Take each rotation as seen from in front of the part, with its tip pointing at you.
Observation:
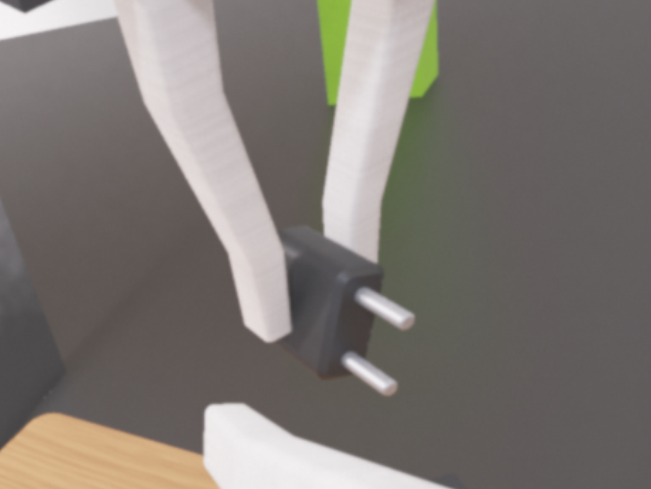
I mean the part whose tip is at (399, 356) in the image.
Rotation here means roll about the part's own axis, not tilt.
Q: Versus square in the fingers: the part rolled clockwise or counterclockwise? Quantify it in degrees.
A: 19 deg clockwise
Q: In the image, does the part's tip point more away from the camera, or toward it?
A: toward
